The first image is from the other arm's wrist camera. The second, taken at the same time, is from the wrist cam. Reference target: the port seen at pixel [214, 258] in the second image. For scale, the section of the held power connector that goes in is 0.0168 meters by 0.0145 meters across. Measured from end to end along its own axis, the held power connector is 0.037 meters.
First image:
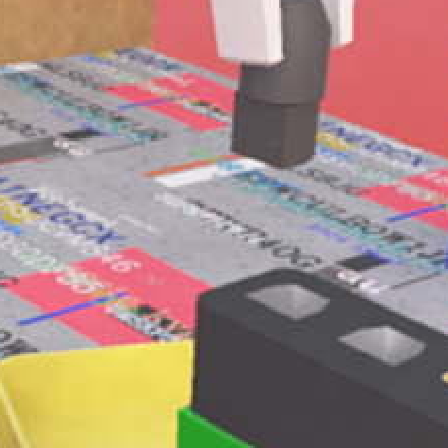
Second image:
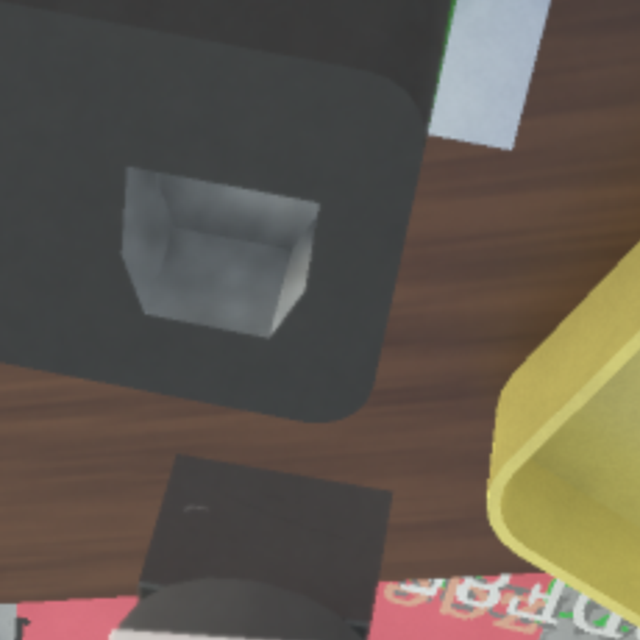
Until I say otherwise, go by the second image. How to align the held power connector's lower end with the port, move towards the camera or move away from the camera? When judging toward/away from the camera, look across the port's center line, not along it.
towards
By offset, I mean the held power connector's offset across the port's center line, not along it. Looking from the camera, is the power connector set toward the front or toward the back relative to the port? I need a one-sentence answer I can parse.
It is set toward the back.
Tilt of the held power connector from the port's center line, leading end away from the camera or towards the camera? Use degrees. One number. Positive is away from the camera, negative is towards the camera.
0
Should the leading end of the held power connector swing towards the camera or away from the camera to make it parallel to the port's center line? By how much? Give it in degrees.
0 degrees
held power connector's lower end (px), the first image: (276, 155)
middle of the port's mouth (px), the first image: (291, 299)
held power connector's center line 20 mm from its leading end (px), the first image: (283, 71)
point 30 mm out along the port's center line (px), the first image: (302, 181)
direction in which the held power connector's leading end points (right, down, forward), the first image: [-0.07, 0.85, 0.53]
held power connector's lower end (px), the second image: (275, 540)
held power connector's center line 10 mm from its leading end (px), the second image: (255, 629)
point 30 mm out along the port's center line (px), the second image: (148, 471)
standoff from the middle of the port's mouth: 3.28 cm
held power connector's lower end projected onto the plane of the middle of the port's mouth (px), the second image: (330, 300)
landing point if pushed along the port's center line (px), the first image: (265, 283)
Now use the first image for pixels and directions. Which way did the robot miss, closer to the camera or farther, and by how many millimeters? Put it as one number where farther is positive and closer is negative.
+9.0 mm
